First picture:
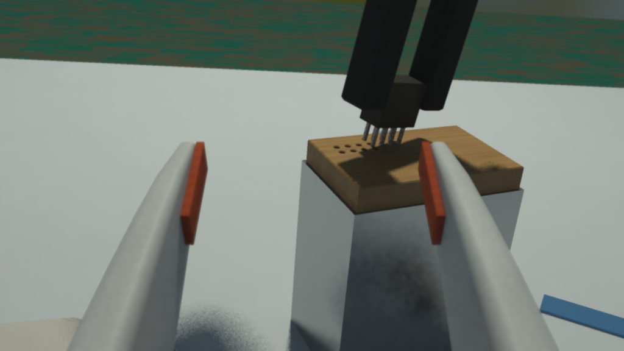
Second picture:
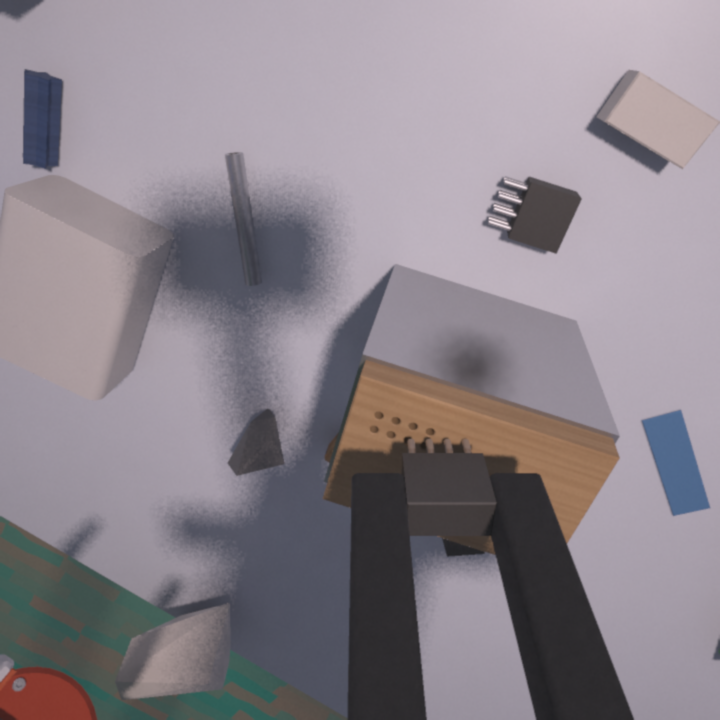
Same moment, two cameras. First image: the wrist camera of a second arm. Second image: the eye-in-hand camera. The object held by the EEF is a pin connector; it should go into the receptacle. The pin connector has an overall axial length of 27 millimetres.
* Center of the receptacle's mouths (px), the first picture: (356, 147)
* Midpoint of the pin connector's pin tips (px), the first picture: (381, 142)
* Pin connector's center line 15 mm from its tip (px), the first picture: (391, 107)
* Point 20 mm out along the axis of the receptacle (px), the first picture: (361, 101)
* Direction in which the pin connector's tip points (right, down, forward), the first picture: [-0.23, 0.90, 0.36]
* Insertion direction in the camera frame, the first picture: [-0.07, 0.90, 0.43]
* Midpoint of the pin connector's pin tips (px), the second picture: (437, 448)
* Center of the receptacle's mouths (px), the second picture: (401, 431)
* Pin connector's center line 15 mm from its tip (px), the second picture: (444, 485)
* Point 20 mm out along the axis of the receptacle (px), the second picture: (393, 475)
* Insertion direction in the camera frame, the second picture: [0.17, -0.46, 0.87]
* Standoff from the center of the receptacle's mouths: 1.7 mm
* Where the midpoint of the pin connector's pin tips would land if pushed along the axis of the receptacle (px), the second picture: (437, 445)
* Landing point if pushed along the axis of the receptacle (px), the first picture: (380, 145)
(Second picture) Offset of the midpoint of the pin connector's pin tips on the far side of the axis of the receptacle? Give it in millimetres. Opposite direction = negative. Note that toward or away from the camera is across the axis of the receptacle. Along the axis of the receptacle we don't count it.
2.9
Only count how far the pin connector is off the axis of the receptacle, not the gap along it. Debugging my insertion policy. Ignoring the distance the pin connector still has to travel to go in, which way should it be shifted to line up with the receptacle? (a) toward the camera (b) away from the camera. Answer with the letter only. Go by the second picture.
a
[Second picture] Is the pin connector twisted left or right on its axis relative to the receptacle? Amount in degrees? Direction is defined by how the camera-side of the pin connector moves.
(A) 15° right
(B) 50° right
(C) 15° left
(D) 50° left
C
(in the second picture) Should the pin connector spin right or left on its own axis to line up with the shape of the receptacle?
Right
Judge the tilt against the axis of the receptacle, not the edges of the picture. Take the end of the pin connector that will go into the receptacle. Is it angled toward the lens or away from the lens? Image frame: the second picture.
Toward the lens
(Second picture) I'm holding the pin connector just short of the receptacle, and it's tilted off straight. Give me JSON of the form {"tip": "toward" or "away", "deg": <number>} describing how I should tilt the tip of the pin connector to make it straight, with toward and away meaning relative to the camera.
{"tip": "away", "deg": 3}
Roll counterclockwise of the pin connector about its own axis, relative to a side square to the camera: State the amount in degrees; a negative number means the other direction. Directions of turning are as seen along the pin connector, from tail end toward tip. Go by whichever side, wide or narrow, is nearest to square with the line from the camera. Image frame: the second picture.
-11
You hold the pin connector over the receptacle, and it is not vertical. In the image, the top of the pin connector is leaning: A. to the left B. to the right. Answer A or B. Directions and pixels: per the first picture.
B
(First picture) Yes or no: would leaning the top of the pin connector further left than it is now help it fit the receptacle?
yes
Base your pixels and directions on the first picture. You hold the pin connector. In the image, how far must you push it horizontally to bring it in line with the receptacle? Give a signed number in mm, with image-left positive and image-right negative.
+9.9 mm
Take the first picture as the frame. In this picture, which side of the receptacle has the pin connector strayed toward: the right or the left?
It has strayed toward the right.
